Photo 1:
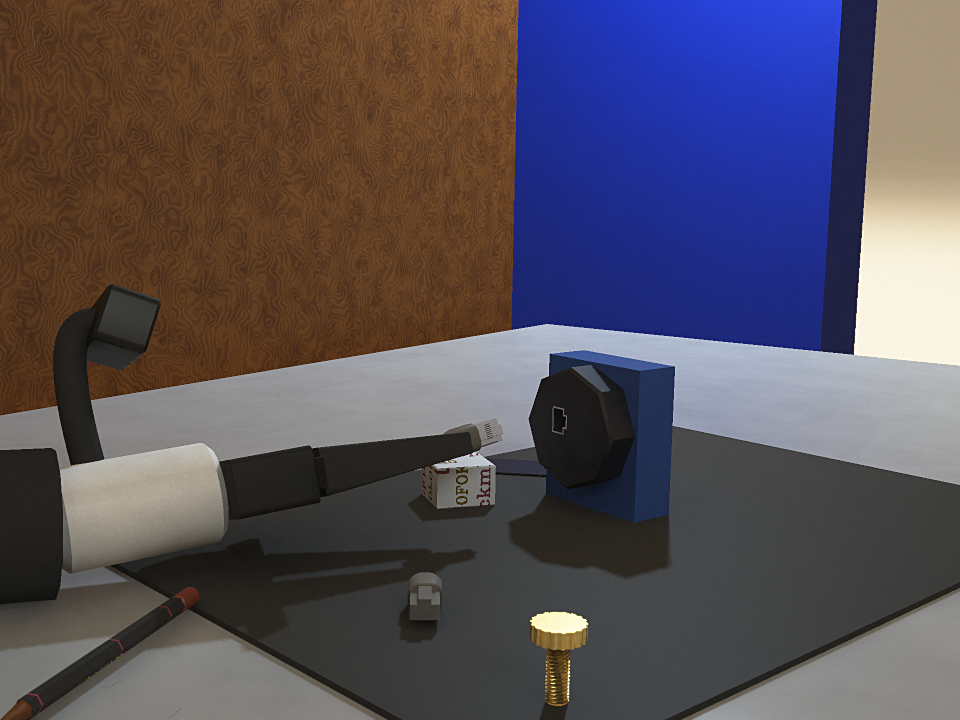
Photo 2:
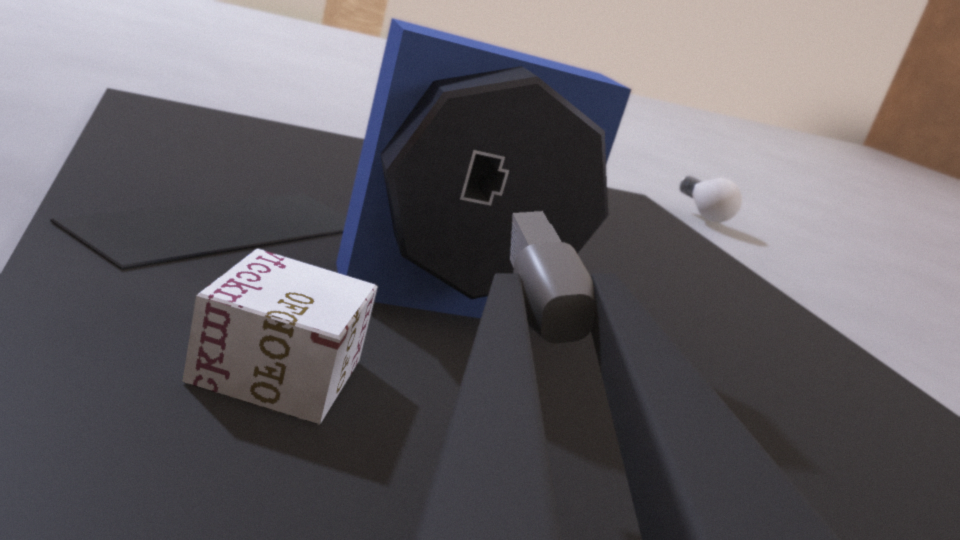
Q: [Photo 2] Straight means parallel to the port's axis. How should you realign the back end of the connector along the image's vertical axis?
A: Tilt it up
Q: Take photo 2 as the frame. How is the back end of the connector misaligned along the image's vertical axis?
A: Tilted down
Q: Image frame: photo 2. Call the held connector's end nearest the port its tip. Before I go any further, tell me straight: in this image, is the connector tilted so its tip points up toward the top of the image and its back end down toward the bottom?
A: Yes
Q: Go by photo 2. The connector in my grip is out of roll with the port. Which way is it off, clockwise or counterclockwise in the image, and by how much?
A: Counterclockwise, by 16°.
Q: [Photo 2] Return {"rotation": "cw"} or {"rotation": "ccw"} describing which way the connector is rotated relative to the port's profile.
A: {"rotation": "ccw"}
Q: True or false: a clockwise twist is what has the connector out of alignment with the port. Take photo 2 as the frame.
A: False
